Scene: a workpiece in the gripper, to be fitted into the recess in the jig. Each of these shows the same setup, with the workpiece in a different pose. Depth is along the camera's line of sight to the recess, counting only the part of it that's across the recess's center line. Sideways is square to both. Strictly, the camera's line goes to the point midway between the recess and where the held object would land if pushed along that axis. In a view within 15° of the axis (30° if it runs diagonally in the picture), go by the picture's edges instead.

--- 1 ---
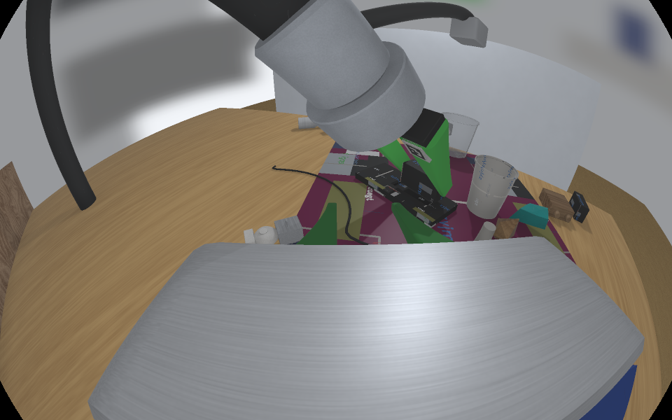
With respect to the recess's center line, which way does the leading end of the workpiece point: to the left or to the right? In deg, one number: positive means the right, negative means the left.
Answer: 0
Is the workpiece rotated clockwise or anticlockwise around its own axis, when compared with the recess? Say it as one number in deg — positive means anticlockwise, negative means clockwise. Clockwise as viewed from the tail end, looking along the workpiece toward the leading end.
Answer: -2
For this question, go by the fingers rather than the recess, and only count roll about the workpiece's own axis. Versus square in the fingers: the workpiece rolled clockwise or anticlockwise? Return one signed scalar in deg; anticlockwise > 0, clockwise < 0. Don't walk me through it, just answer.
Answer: 0
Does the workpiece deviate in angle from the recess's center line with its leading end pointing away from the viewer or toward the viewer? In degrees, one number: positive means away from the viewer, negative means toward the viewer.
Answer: 0
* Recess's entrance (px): (414,190)
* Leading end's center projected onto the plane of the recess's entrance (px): (420,193)

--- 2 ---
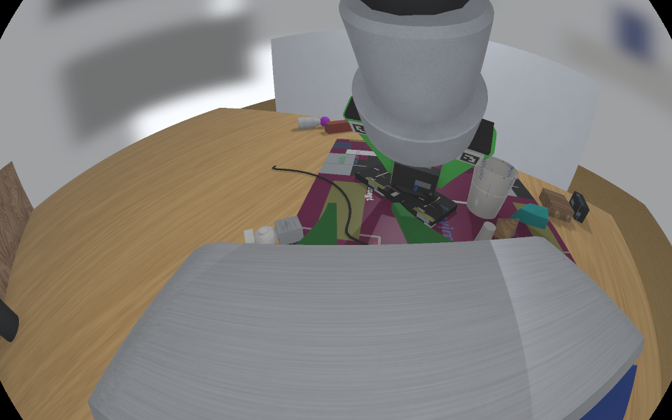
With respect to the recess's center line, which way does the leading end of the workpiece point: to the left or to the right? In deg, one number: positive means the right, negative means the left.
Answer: -2
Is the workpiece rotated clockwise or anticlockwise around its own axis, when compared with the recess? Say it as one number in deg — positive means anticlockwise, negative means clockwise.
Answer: 28
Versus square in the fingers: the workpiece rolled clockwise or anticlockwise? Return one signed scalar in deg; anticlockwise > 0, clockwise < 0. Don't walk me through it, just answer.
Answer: 0
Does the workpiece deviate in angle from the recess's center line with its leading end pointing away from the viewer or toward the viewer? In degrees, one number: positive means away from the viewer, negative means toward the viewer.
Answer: 1
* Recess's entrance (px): (414,190)
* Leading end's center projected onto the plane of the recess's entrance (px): (412,190)

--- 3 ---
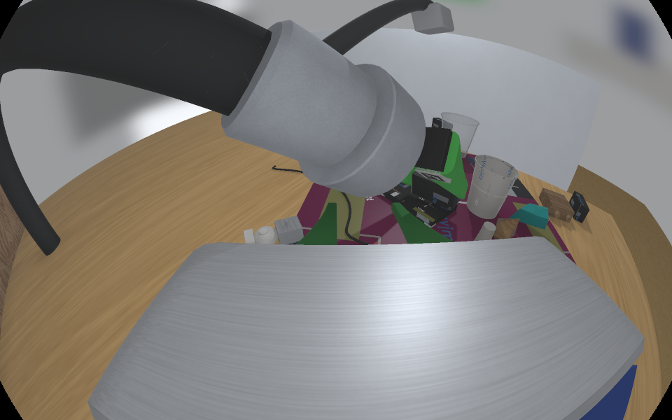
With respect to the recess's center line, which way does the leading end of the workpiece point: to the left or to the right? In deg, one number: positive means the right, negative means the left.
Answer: 7
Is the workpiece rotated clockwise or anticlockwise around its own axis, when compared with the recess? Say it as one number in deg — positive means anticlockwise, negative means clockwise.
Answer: 8
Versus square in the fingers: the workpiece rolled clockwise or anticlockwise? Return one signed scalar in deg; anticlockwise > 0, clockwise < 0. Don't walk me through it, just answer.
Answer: -1
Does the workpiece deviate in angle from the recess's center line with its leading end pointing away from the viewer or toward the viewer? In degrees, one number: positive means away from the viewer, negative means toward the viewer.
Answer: 10
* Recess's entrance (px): (414,190)
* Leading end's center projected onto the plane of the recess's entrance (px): (433,202)

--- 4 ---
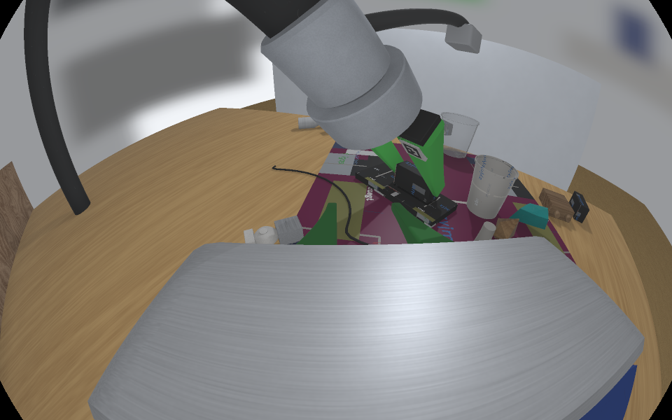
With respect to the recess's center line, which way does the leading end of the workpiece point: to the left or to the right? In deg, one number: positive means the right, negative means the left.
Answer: 0
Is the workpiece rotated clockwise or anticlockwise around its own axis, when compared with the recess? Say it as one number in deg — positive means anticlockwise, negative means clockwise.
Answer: 0
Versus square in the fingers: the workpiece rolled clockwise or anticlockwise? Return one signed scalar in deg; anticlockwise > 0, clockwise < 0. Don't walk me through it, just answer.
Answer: 0
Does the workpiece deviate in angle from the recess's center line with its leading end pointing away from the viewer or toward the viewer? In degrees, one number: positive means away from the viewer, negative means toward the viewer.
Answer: 0
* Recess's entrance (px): (414,190)
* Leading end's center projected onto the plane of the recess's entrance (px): (414,190)

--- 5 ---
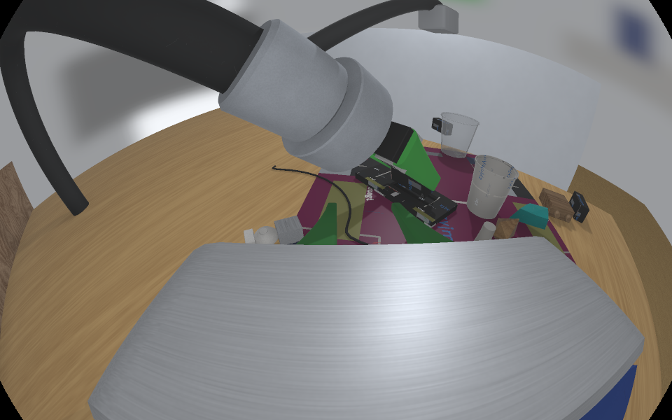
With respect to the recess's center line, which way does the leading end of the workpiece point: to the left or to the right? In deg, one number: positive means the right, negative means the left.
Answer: 8
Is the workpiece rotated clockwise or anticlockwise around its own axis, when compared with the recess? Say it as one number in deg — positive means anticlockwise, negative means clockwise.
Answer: 0
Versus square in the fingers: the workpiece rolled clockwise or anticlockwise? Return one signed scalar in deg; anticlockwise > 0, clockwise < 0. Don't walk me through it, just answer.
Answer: 0
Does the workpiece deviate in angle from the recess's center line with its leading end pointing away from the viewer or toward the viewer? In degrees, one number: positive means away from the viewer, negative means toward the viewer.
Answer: 9
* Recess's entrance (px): (414,190)
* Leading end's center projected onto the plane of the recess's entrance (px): (411,189)

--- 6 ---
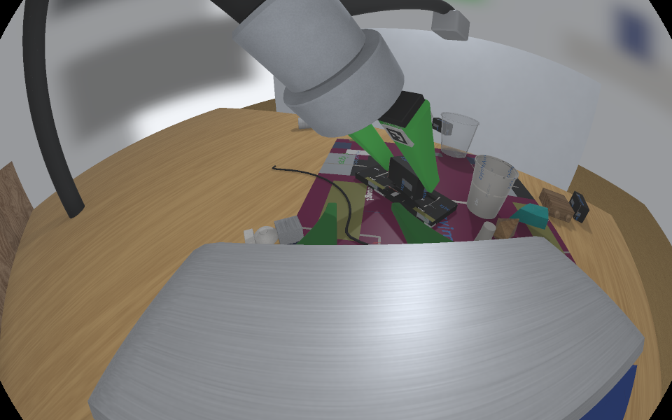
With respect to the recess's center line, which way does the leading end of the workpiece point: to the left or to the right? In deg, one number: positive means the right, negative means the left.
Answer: 0
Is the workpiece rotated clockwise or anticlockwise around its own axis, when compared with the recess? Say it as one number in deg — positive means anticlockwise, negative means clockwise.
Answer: -14
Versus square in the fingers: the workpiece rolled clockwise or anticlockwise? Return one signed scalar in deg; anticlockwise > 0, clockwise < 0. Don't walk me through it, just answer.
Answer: -14
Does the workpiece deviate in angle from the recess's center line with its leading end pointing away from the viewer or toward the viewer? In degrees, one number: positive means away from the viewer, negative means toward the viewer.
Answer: -1
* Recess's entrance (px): (414,190)
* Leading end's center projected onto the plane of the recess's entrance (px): (405,194)

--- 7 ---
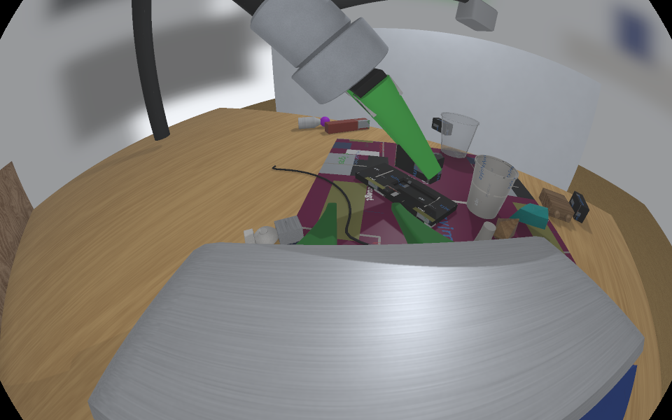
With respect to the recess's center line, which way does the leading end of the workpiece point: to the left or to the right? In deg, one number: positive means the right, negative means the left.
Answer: 1
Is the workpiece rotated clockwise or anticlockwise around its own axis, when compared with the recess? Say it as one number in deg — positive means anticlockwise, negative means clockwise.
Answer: -1
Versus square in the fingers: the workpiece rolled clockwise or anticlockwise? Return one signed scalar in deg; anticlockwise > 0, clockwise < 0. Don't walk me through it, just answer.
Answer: 26
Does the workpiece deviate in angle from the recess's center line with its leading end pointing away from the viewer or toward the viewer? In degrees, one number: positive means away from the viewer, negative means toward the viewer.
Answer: -1
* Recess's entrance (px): (414,190)
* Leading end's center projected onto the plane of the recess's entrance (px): (413,191)
